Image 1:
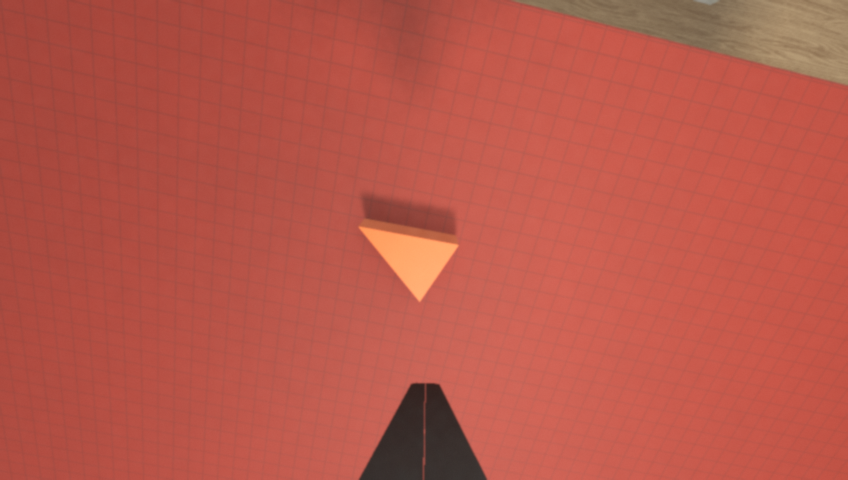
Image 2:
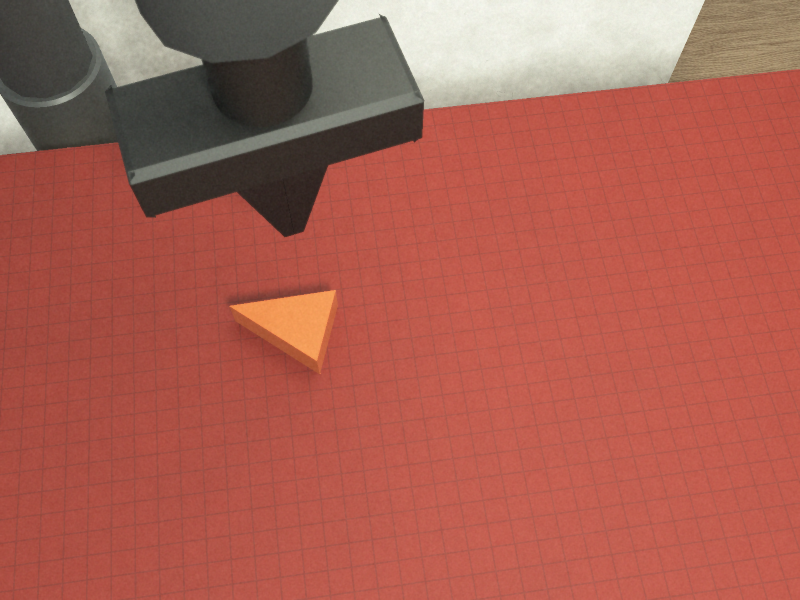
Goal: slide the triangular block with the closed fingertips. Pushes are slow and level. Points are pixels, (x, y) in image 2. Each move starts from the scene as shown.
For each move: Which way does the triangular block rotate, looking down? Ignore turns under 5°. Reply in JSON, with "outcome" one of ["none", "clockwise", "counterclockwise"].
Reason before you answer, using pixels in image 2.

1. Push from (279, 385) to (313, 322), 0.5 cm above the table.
Center of mass: (295, 326)
Looking along the push, its line passes 0.8 cm right of the center of mass.
Pushing on the right turns it counterclockwise.
Answer: {"outcome": "counterclockwise"}

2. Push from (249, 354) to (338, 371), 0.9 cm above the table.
Center of mass: (295, 326)
Looking along the push, its line passes 2.6 cm right of the center of mass.
Pushing on the right turns it counterclockwise.
Answer: {"outcome": "counterclockwise"}

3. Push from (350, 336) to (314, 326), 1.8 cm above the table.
Center of mass: (295, 326)
Looking along the push, its line passes 0.2 cm right of the center of mass.
That leaves almost no lever to turn it.
Answer: {"outcome": "none"}
